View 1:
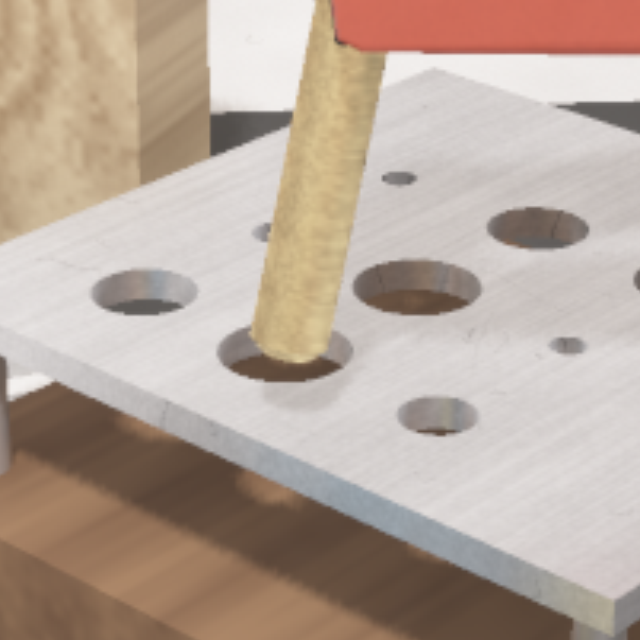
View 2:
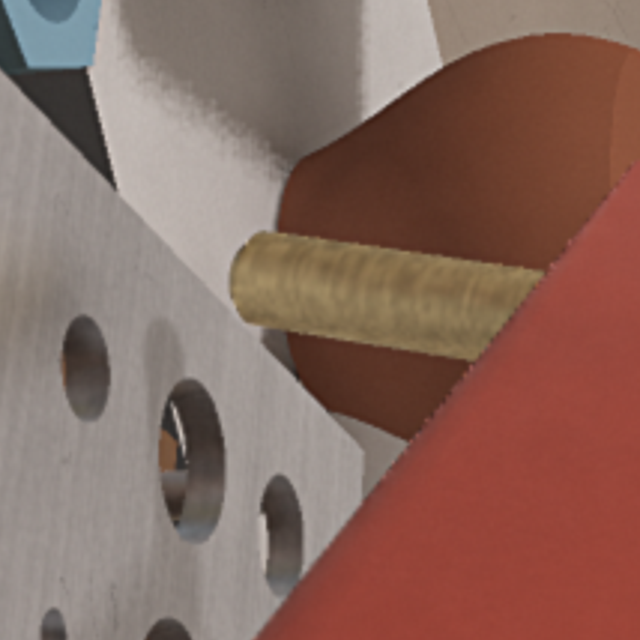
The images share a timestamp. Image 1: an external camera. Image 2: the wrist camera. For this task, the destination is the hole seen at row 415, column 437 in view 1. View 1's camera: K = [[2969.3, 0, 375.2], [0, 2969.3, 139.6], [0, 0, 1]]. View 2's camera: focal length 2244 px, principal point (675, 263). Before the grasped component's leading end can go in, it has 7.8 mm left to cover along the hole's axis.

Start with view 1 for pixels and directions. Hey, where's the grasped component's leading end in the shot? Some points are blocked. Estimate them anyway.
(286, 353)

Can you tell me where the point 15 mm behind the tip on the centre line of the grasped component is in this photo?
(316, 205)

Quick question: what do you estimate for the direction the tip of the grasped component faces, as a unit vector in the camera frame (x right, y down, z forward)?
[-0.19, 0.96, 0.22]

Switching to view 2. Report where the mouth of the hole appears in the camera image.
(86, 369)

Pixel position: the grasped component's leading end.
(244, 275)

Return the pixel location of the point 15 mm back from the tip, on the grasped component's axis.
(412, 301)

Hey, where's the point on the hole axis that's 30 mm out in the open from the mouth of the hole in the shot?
(469, 338)

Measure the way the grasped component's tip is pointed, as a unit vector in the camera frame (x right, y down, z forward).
[-0.94, -0.13, 0.31]

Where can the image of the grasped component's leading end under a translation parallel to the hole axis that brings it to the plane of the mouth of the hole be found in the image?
(153, 283)

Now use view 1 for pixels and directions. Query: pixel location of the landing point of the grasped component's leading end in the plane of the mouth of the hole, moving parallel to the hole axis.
(287, 424)

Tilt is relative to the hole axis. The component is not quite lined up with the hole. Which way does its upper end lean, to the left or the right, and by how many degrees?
To the right, 10.8°

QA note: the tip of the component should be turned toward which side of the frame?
Right

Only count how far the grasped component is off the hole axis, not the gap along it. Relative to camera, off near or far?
Near

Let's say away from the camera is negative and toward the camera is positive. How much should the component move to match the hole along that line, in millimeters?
-2.1 mm

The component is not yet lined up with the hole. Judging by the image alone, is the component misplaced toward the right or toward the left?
Toward the left

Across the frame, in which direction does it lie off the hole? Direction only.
left

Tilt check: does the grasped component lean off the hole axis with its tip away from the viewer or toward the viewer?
toward

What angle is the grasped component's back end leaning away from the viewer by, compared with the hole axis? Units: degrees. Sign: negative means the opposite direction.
9.8
